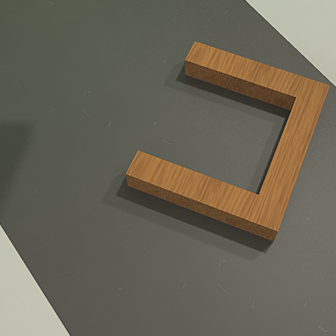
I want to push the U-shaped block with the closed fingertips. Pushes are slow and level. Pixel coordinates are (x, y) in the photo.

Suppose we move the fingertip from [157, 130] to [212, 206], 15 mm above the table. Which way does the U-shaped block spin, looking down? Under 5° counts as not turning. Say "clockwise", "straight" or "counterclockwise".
counterclockwise
